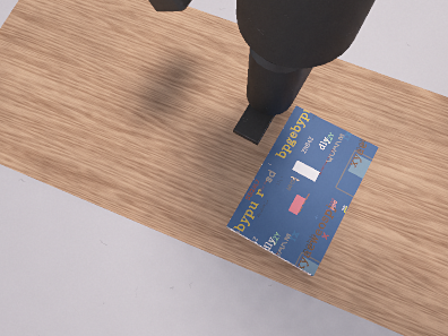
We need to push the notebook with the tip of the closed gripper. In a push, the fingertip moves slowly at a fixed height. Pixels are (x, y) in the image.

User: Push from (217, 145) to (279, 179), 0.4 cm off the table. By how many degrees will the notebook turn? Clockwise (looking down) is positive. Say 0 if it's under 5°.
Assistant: 0
